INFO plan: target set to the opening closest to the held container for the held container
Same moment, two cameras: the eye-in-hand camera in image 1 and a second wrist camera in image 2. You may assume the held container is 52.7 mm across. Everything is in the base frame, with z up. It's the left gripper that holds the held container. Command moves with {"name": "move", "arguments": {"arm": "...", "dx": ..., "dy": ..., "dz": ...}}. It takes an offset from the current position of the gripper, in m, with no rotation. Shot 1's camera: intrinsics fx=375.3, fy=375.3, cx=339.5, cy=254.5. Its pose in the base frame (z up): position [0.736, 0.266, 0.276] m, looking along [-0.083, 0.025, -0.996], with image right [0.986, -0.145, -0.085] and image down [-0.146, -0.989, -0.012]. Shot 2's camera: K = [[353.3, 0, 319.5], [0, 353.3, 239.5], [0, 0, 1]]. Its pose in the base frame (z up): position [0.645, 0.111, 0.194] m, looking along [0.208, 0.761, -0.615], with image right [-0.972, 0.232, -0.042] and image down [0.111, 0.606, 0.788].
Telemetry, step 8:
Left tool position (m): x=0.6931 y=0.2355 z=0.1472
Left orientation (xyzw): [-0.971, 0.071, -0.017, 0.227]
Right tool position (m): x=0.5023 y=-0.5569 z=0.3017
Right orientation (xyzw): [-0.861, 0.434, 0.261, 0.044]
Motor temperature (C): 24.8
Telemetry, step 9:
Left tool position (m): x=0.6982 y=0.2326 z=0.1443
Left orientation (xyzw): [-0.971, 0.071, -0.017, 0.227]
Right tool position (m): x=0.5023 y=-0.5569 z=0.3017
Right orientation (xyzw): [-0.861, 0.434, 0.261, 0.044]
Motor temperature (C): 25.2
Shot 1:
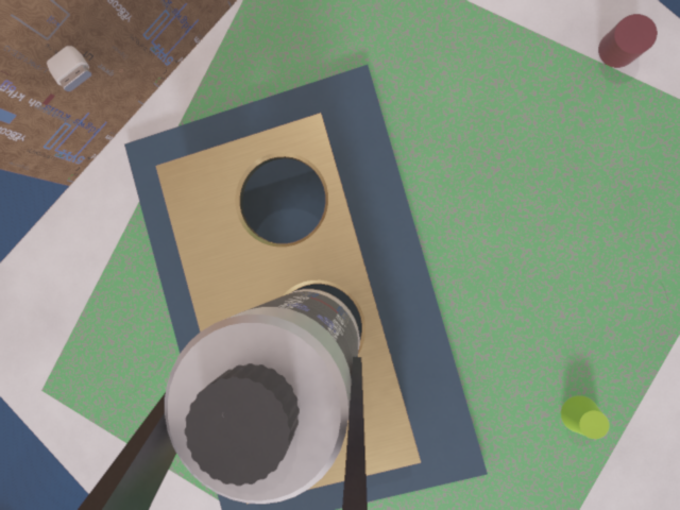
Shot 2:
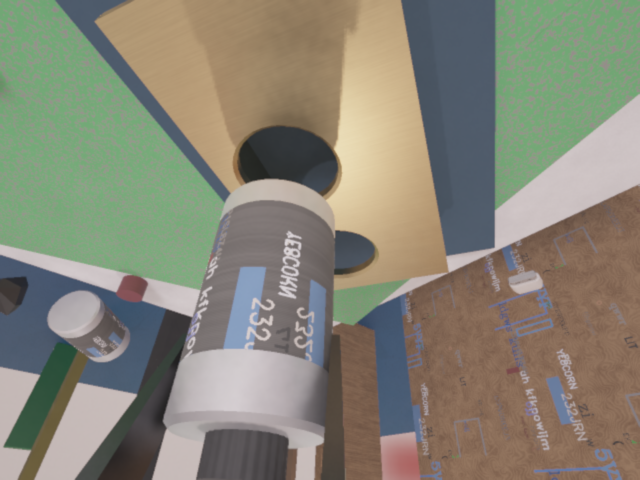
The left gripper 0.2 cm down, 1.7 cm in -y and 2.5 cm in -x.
{"name": "move", "arguments": {"arm": "left", "dx": -0.0250, "dy": -0.0170, "dz": -0.0020}}
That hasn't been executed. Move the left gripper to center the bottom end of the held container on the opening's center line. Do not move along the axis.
{"name": "move", "arguments": {"arm": "left", "dx": -0.0004, "dy": 0.0001, "dz": 0.0000}}
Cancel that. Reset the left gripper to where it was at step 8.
{"name": "move", "arguments": {"arm": "left", "dx": -0.0051, "dy": 0.0029, "dz": 0.0029}}
